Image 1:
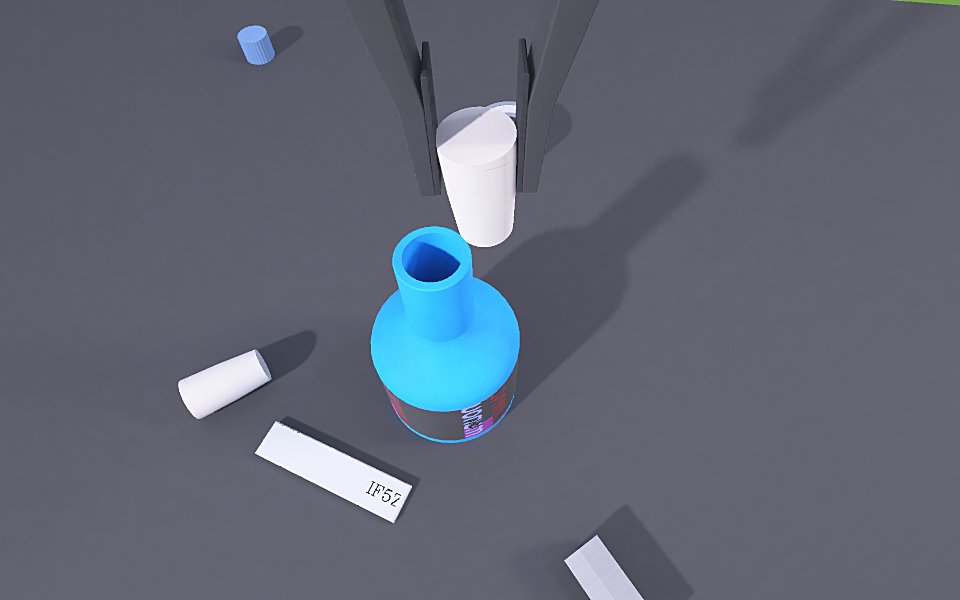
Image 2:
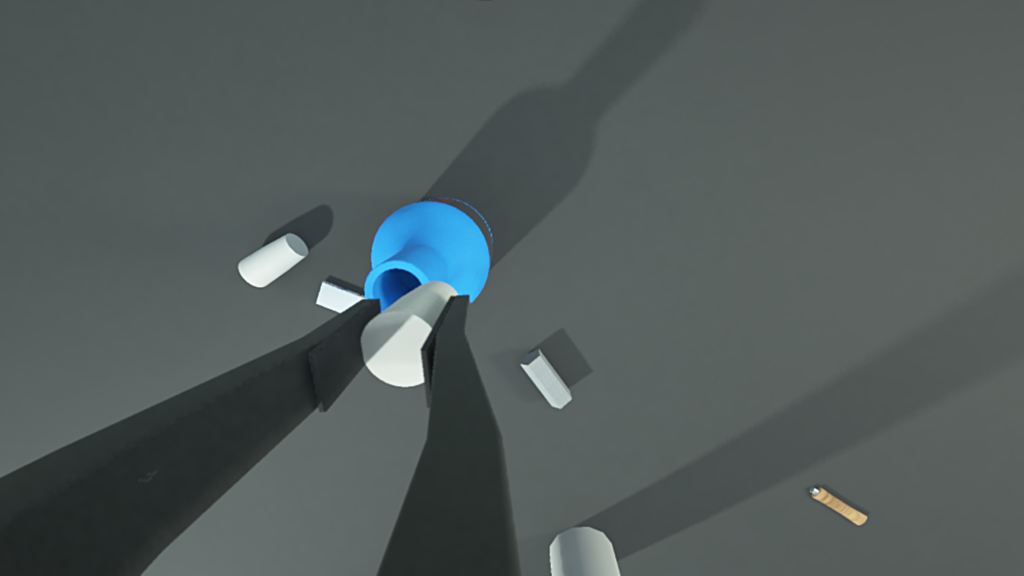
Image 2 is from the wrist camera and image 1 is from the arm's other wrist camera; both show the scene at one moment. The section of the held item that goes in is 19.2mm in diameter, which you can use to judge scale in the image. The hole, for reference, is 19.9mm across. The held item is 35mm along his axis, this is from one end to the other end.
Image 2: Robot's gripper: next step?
Swing the held item's rear end 3.5 deg right, pivoting on its tip. Move the held item 17.8 mm left and 0.9 mm down in the image. Then push it straight in.
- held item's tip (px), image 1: (485, 224)
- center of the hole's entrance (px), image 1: (431, 257)
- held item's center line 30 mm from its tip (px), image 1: (477, 151)
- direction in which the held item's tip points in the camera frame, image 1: [0.08, 0.51, 0.86]
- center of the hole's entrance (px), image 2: (398, 293)
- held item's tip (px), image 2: (436, 304)
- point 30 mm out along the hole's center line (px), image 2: (369, 322)
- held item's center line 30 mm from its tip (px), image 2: (407, 340)
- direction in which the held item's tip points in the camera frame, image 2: [0.06, -0.26, 0.96]
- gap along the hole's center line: 15.7 mm
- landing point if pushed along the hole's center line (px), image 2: (444, 291)
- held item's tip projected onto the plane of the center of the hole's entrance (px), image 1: (486, 254)
